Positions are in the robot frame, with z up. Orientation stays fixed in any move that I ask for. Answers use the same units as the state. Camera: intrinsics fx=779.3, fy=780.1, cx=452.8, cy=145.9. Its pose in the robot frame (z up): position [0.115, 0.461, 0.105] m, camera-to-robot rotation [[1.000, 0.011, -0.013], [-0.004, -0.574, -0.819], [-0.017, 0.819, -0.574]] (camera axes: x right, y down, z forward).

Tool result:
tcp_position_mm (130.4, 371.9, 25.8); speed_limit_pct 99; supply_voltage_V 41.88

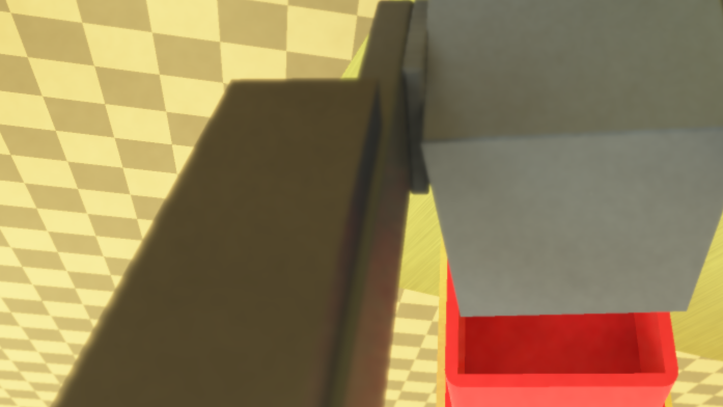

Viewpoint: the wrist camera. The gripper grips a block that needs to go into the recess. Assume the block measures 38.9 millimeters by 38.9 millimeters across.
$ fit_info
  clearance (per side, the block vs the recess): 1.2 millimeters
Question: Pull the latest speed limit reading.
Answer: 99%
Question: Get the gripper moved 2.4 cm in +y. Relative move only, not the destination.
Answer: (0.0, 24.0, 0.0)
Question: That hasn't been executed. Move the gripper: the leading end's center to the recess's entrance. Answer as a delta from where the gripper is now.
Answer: (0.7, -25.7, 0.5)
